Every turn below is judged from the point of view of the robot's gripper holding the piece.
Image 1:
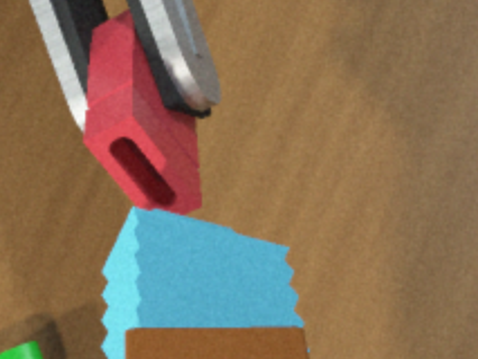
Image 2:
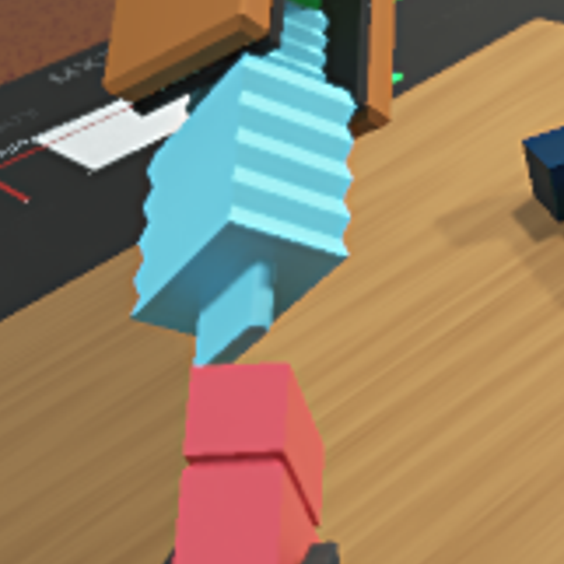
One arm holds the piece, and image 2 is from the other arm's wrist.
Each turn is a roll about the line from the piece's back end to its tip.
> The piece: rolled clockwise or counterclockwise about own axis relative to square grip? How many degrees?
19° clockwise
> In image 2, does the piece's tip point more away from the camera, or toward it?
Toward
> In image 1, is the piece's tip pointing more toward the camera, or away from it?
Away
